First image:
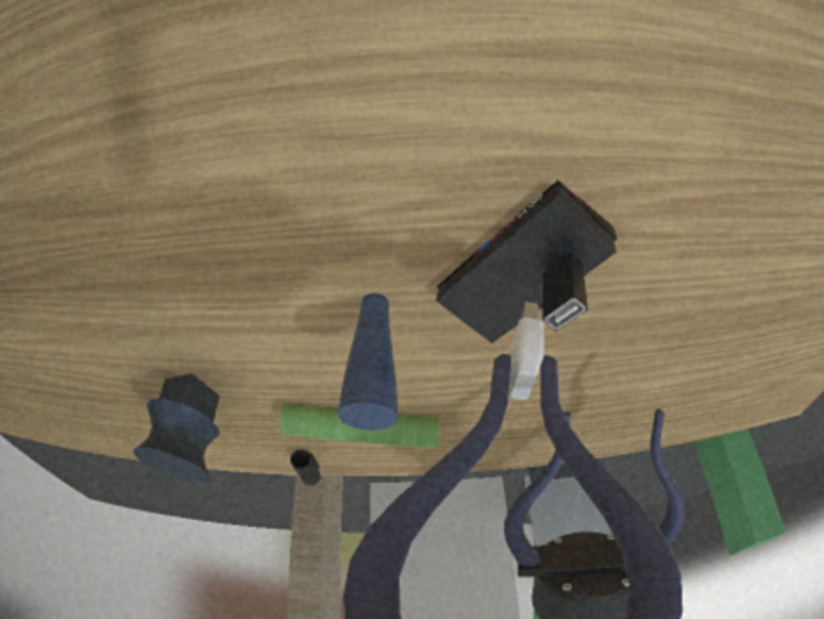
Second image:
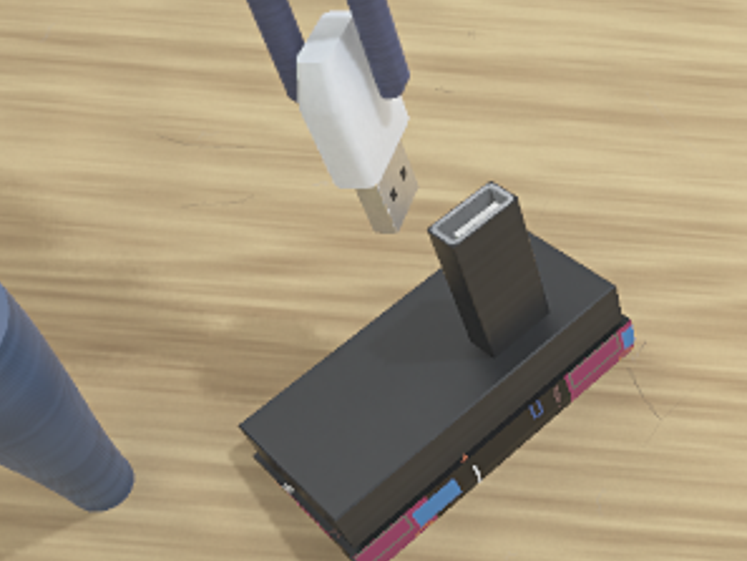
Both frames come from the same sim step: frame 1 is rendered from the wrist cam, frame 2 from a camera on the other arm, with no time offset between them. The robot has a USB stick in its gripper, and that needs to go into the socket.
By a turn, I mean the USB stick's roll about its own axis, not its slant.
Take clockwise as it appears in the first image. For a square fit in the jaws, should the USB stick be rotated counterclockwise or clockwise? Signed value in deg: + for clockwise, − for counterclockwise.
-12

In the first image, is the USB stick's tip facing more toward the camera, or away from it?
away

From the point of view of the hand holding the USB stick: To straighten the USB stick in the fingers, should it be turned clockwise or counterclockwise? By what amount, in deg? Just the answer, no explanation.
counterclockwise, 12°

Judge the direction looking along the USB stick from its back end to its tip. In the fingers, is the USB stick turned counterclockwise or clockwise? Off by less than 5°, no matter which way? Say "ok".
clockwise
